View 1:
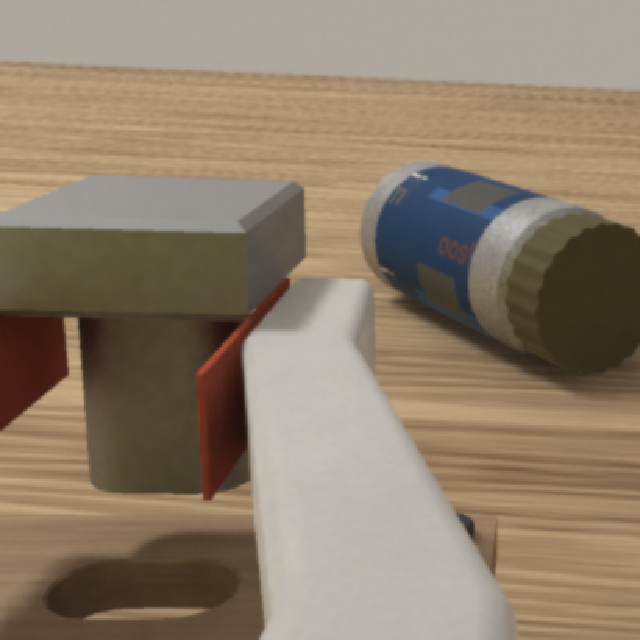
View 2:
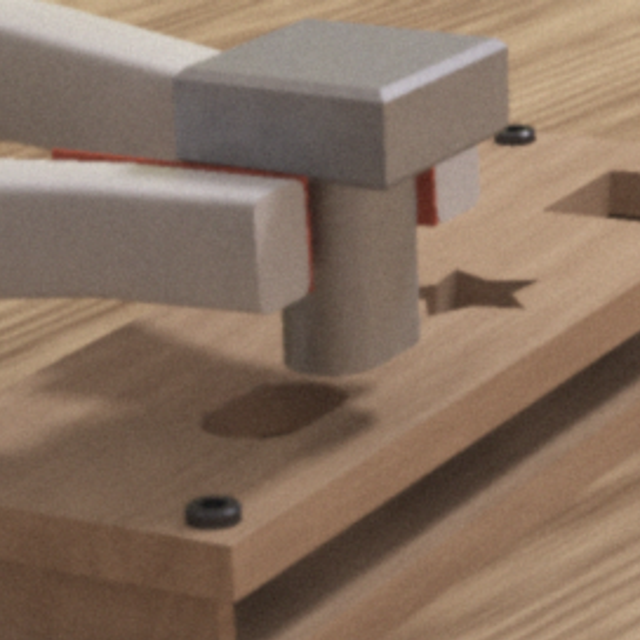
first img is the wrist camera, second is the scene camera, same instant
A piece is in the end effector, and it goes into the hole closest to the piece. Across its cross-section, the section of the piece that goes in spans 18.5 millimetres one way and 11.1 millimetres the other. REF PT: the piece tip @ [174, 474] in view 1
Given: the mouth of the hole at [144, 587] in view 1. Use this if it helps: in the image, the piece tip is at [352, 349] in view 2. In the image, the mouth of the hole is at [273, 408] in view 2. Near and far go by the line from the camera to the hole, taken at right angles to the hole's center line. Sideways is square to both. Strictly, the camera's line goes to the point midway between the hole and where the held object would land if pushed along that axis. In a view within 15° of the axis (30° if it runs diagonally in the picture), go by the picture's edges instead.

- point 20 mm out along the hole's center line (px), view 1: [132, 417]
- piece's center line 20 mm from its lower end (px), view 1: [165, 310]
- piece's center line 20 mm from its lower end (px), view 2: [345, 172]
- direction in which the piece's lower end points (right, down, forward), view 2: [0.04, 0.91, 0.40]
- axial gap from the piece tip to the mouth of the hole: 0.85 cm
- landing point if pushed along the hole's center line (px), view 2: [355, 422]
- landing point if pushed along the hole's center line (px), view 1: [179, 540]
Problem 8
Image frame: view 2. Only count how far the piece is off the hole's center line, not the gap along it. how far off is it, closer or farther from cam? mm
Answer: closer, 6.2 mm
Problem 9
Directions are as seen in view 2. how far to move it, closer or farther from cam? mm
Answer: farther, 6.2 mm
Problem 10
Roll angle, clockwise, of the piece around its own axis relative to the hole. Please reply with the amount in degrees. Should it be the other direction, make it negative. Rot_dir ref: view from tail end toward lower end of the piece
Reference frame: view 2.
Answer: 1
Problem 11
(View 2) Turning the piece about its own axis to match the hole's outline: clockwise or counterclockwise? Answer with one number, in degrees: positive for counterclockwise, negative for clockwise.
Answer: 1
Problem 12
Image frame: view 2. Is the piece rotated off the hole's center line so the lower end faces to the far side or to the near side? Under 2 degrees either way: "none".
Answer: none
